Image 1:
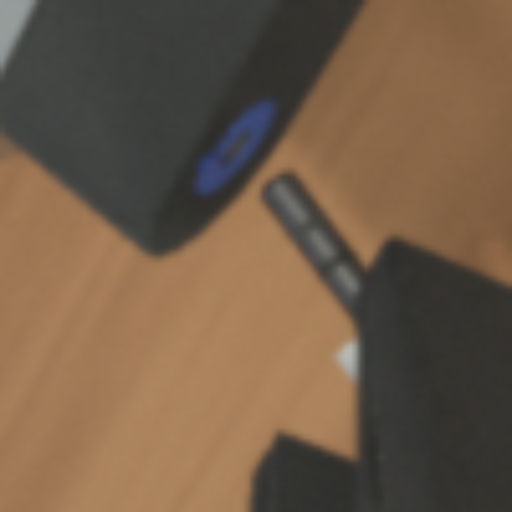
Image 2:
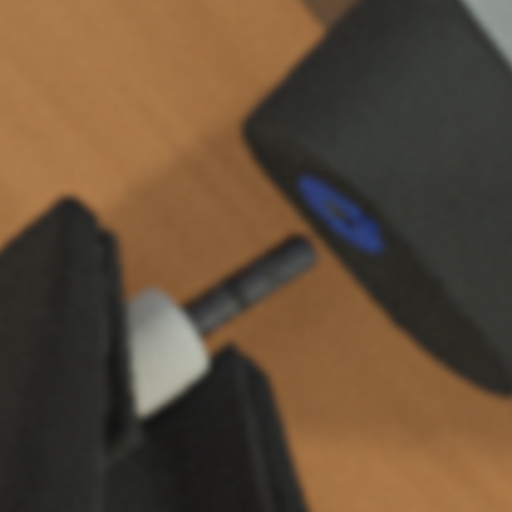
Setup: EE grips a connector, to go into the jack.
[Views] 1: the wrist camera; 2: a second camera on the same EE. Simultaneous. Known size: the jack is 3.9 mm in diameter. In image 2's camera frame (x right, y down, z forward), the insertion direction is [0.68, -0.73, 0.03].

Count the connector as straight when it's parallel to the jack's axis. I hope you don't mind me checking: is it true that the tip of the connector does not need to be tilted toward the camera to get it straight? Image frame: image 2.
No
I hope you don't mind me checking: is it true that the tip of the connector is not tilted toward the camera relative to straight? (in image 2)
Yes
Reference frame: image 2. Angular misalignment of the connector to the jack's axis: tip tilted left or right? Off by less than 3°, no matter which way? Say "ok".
right
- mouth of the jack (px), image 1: (235, 147)
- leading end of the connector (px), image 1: (273, 179)
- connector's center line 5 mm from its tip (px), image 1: (311, 230)
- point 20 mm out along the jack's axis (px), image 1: (429, 306)
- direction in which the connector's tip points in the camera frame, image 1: [-0.60, -0.80, -0.05]
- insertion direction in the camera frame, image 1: [-0.76, -0.64, 0.09]
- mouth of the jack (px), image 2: (339, 214)
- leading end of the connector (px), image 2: (308, 246)
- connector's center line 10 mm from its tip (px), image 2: (214, 307)
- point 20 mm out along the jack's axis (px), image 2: (182, 380)
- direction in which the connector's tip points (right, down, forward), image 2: [0.83, -0.54, 0.15]
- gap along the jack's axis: 4 mm
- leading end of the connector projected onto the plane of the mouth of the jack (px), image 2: (339, 213)
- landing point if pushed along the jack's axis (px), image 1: (235, 148)
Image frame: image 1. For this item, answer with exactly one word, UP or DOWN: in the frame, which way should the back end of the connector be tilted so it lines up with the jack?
UP
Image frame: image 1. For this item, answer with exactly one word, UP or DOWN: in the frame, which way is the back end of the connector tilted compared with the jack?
DOWN
